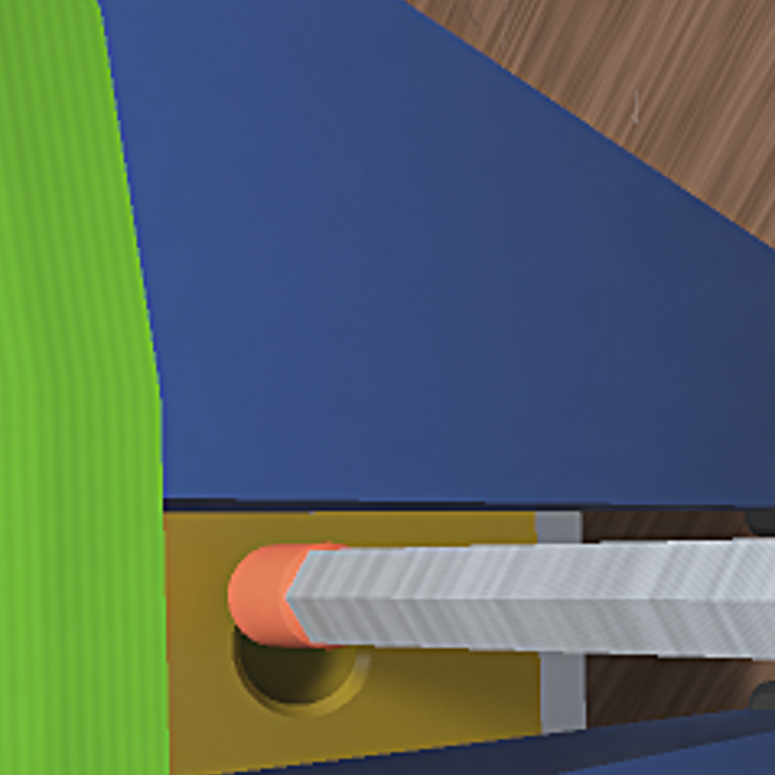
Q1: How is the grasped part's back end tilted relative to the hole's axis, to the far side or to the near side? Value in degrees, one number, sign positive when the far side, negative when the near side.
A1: -1

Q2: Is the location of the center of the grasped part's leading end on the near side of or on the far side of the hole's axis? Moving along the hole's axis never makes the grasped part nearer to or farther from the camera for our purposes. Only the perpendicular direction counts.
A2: Near side

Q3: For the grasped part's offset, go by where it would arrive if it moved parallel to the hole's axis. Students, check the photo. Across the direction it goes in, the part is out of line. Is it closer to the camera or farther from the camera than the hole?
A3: Closer
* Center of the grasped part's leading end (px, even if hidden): (274, 595)
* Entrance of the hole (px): (305, 644)
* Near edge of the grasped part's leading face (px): (236, 595)
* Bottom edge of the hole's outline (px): (303, 706)
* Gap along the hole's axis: 1.6 mm
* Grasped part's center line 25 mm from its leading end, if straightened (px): (435, 594)
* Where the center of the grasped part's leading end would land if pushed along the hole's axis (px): (264, 595)
